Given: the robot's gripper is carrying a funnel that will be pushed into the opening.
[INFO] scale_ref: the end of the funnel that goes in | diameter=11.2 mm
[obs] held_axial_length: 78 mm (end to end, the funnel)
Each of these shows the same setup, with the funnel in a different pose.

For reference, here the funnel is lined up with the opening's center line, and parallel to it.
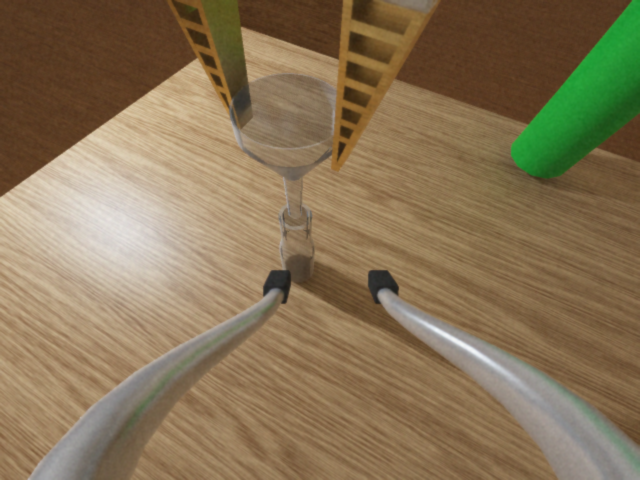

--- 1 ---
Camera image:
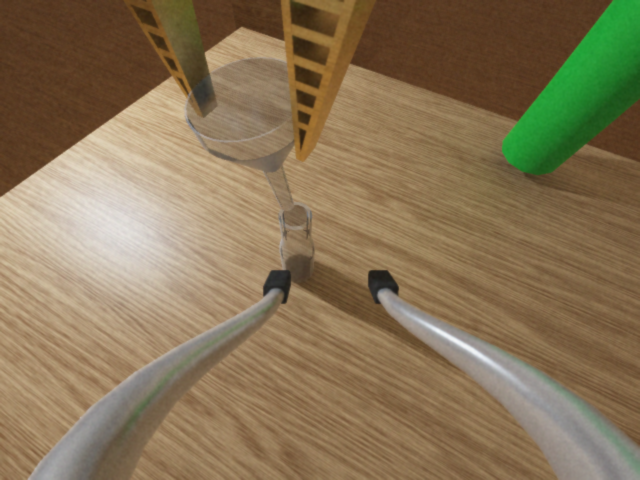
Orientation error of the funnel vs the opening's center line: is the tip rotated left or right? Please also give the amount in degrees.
9° right
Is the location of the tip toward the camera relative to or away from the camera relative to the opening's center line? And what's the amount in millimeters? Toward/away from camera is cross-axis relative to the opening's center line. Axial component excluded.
2 mm away
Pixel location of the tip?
[287, 205]
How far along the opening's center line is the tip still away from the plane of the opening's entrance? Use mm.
9 mm

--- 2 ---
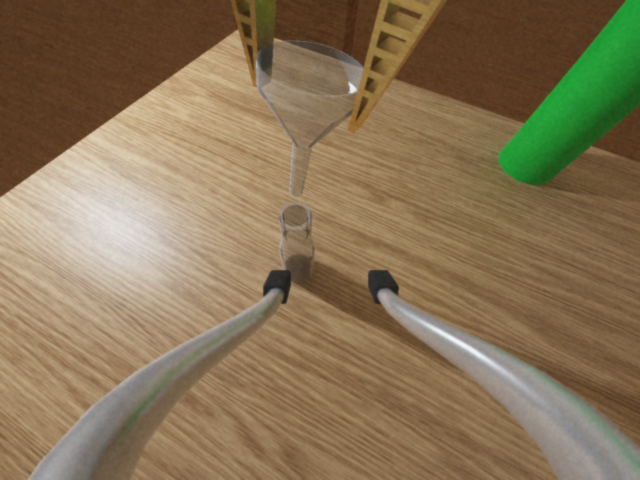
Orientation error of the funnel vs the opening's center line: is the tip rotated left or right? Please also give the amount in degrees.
8° left
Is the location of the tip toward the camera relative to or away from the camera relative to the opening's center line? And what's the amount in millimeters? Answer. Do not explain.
12 mm away
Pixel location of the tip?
[296, 191]
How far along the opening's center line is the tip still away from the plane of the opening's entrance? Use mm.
9 mm

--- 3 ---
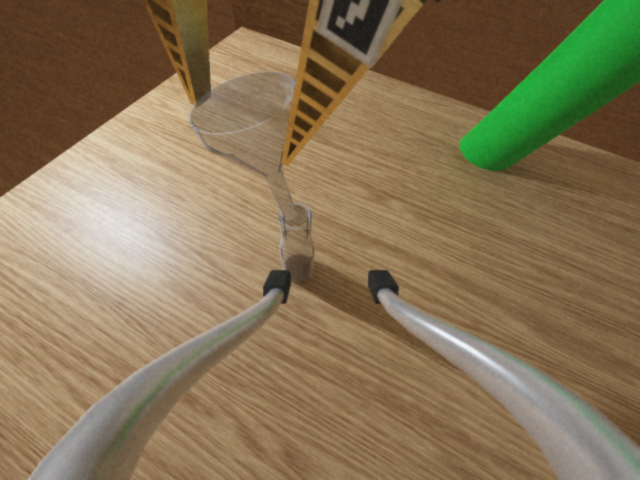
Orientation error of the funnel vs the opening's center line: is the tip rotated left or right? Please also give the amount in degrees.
12° right
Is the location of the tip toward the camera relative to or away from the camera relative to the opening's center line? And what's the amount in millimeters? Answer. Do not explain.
1 mm toward
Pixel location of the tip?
[290, 215]
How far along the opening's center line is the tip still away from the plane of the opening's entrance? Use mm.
3 mm

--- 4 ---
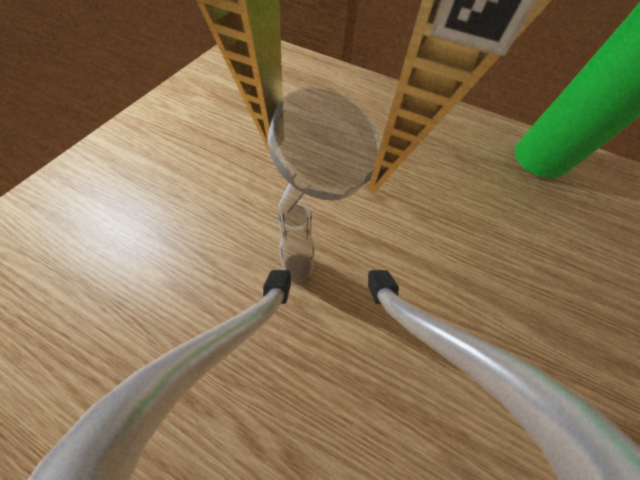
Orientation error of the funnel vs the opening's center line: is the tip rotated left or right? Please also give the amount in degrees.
17° left
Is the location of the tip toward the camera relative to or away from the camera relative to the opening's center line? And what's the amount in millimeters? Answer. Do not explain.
5 mm away
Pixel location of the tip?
[284, 207]
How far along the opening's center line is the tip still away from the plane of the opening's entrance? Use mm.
3 mm

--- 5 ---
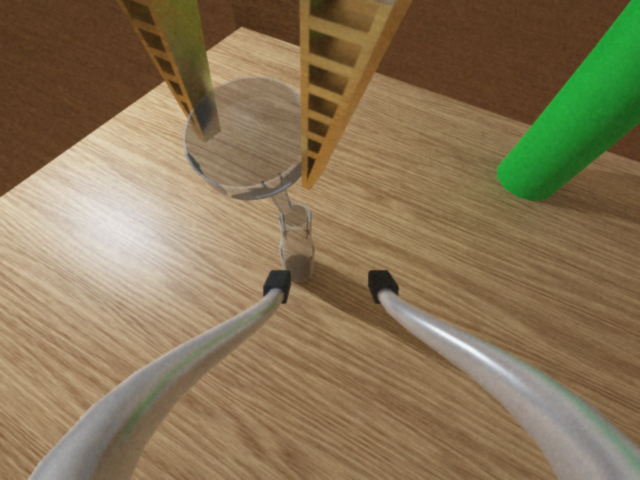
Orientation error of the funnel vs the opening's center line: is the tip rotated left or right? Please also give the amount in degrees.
8° right
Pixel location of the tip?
[285, 208]
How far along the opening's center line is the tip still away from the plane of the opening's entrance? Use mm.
8 mm
